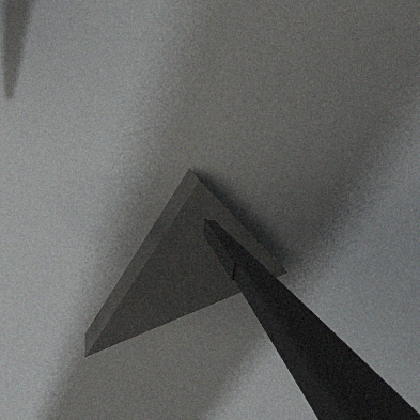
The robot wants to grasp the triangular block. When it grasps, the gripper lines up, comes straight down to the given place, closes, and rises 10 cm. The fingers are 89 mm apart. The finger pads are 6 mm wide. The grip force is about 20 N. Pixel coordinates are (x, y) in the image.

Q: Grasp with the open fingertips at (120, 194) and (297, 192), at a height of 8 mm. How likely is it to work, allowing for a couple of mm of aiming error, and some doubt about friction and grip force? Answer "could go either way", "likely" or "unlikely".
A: could go either way
